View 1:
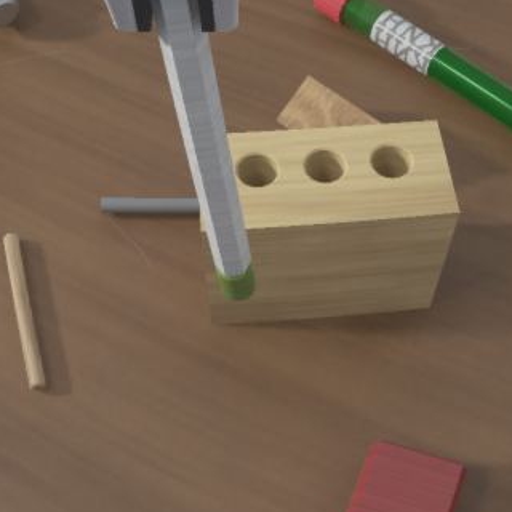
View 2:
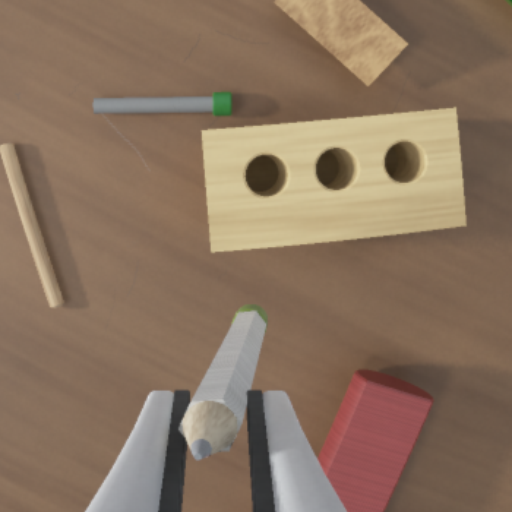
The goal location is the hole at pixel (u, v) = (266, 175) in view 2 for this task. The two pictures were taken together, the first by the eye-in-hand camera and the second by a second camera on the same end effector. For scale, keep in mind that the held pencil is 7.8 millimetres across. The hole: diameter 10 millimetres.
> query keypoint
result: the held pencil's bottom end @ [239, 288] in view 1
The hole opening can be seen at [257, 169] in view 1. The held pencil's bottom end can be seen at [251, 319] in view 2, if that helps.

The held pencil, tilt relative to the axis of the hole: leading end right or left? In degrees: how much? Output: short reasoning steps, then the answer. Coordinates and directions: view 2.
Leading end at [251, 319]
50 mm back along its center line: [236, 360]
If it were straight, that would be at [263, 375]
The difference has a component of 27.6 px left
At about 5.81 px/mm, that's 27.6 / 5.81 = 4.8 mm
Its tail end leans asin(4.8 / 50) = 6° that way, so its leading end points right
Answer: Right, 6°
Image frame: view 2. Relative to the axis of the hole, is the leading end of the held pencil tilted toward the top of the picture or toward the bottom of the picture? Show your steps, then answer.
Leading end at [251, 319]
50 mm back along its center line: [236, 360]
If it were straight, that would be at [263, 375]
The difference has a component of 14.9 px toward the top of the picture
At about 5.47 px/mm, that's 14.9 / 5.47 = 2.7 mm
Its tail end leans asin(2.7 / 50) = 3° that way, so its leading end points toward the bottom of the picture
Answer: Down
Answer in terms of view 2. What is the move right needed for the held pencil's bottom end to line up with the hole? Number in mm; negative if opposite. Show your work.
Leading end at [251, 319], hole at [266, 175]
Gap along the axis ≈ 1.5 mm
Pushed straight in, it lands at [251, 318]
Its miss has a component of 15.5 px left
Scale that way ≈ 4.28 px/mm
Offset = 15.5 / 4.28 = 3.6 mm
Answer: +3.6
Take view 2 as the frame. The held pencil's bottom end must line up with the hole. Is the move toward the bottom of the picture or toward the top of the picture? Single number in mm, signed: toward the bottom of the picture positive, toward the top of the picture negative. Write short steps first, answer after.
Leading end at [251, 319], hole at [266, 175]
Gap along the axis ≈ 1.5 mm
Pushed straight in, it lands at [251, 318]
Its miss has a component of 143.2 px toward the bottom of the picture
Scale that way ≈ 4.21 px/mm
Offset = 143.2 / 4.21 = 34.0 mm
Answer: -34.0
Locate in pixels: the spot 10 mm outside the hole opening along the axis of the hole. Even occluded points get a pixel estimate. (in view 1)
[257, 144]
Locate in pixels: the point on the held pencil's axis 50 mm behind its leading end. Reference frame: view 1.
[205, 140]
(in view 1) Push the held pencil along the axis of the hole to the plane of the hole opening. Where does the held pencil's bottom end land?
[239, 291]
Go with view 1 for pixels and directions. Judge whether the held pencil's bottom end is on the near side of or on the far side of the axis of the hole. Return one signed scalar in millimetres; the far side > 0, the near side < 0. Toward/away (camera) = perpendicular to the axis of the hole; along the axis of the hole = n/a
-33.8
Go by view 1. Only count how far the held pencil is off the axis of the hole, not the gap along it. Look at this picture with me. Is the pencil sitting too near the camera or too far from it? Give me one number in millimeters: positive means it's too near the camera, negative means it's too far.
+33.8 mm
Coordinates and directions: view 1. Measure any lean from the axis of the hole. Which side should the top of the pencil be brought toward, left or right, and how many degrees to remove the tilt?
Right, 5°
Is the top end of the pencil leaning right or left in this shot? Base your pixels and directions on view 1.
Left.
